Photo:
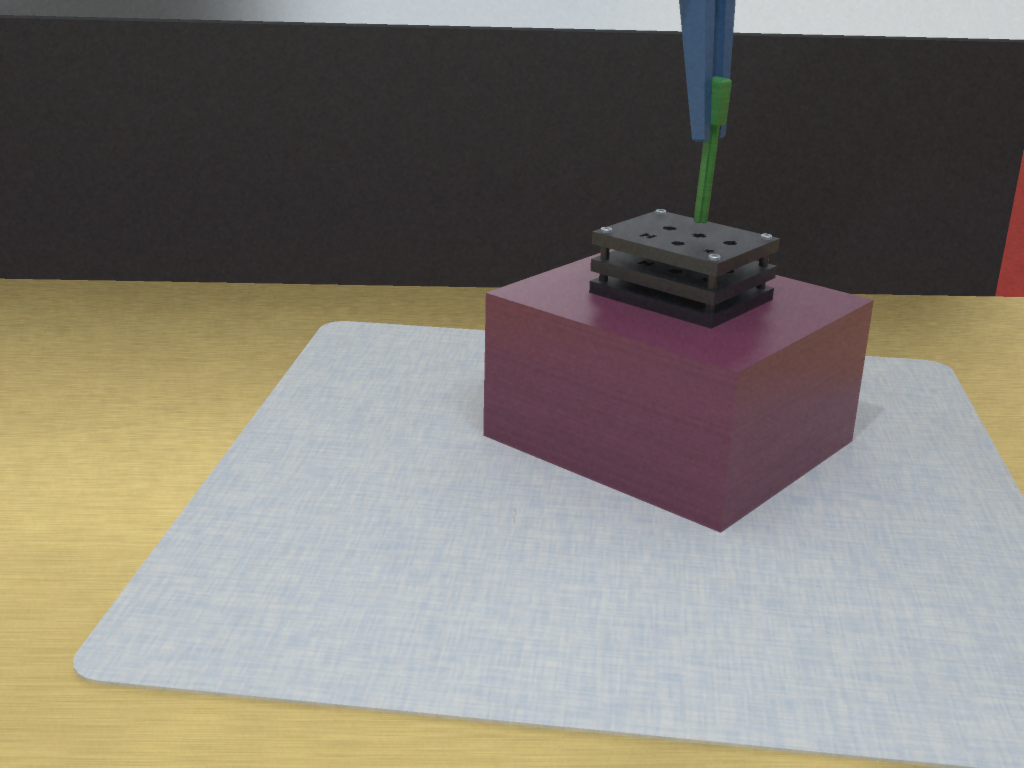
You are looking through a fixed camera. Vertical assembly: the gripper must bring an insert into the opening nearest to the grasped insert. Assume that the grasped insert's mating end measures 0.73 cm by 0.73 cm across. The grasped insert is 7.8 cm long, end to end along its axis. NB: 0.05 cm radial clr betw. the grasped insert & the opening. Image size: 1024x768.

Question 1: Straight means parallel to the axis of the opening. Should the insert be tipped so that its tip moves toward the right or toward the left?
Its tip should move toward the right.
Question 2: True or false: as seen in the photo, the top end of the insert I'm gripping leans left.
False
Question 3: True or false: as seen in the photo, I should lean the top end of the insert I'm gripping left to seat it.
True
